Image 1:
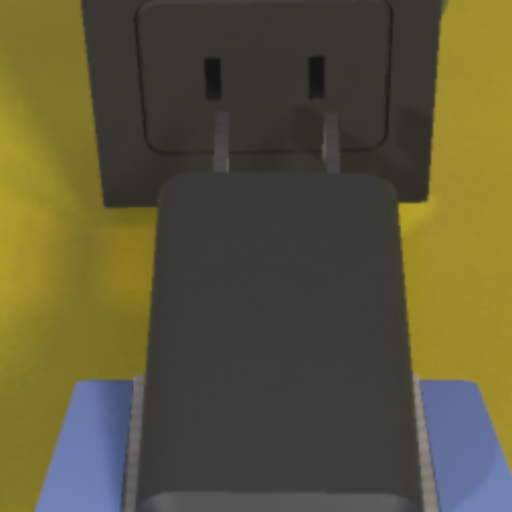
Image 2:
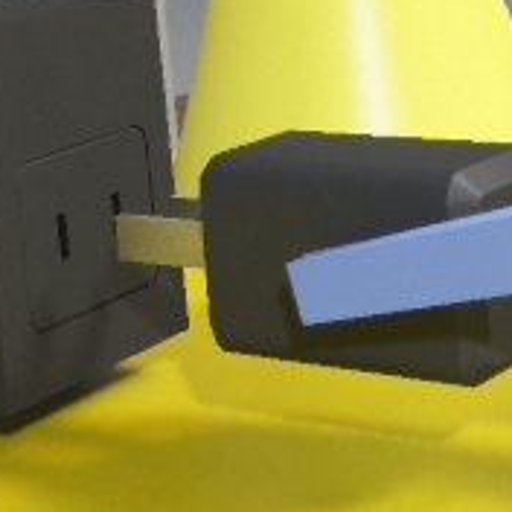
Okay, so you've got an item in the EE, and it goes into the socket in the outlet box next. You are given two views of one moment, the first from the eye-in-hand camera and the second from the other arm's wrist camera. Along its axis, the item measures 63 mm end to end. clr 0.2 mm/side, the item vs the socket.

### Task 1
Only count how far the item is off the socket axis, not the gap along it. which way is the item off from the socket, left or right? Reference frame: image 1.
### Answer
right
